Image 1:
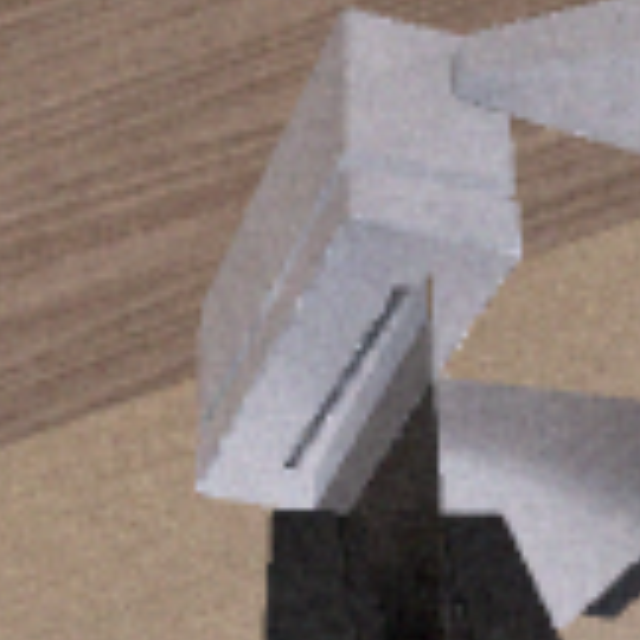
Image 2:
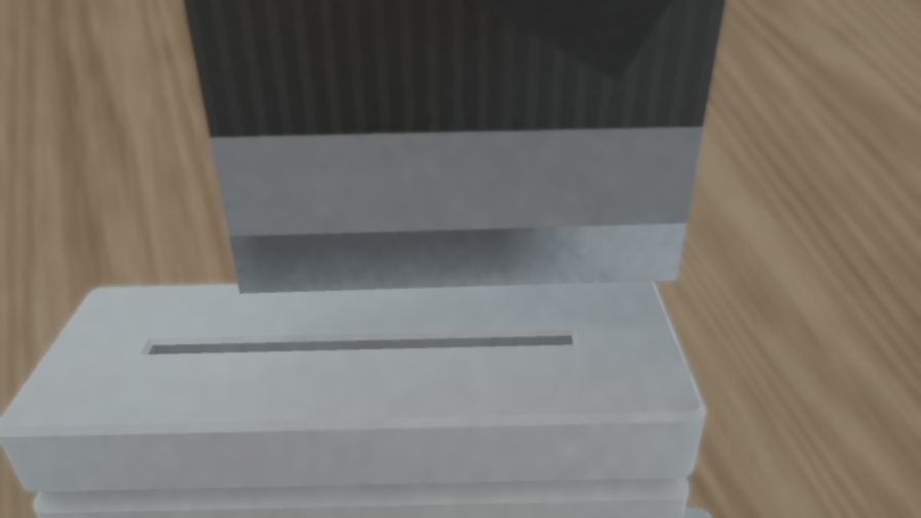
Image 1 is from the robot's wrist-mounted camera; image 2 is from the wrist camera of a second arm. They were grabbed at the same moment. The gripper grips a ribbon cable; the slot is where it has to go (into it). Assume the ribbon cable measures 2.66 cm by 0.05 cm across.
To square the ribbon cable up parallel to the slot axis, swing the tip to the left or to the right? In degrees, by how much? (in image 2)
right, 1°
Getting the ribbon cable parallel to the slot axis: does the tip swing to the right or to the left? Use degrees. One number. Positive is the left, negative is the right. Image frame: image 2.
-1
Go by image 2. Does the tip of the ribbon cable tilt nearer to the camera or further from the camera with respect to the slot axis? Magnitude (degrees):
nearer, 1°
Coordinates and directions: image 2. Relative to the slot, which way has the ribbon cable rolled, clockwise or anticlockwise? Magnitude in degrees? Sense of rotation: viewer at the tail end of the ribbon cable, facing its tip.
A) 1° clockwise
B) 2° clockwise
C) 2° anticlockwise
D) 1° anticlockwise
C
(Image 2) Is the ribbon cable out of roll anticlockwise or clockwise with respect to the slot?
anticlockwise
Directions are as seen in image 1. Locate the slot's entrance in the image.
(340, 387)
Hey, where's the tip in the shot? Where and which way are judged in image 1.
(367, 382)
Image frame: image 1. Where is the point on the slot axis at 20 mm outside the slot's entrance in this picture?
(345, 591)
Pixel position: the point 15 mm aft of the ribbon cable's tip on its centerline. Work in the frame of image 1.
(371, 538)
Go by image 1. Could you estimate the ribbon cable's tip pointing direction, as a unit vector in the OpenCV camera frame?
[0.06, -0.86, 0.50]
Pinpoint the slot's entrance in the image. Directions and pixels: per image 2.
(360, 341)
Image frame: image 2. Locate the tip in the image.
(460, 284)
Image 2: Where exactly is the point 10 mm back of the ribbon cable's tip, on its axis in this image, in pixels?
(459, 130)
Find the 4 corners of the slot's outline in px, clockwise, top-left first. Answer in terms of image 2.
(154, 341), (569, 331), (571, 341), (148, 351)
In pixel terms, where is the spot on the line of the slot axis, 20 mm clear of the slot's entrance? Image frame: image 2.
(322, 24)
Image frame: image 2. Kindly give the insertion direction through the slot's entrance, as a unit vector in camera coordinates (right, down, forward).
[0.02, 0.84, 0.54]
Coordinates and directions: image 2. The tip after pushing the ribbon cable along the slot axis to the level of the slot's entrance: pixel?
(461, 336)
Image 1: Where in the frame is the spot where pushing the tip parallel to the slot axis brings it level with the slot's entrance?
(366, 342)
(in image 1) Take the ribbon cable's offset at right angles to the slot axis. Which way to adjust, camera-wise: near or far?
Far.
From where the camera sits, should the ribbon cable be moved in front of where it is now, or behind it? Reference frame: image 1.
behind
